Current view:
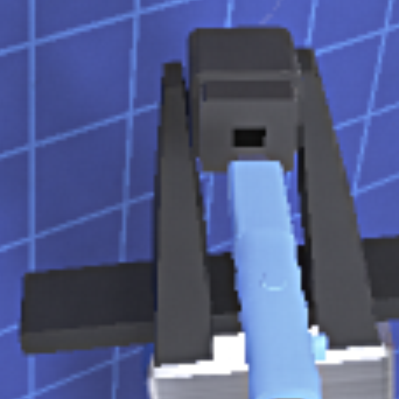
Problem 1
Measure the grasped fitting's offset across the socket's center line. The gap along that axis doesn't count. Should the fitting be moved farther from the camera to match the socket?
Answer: Yes

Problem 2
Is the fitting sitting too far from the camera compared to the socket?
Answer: No
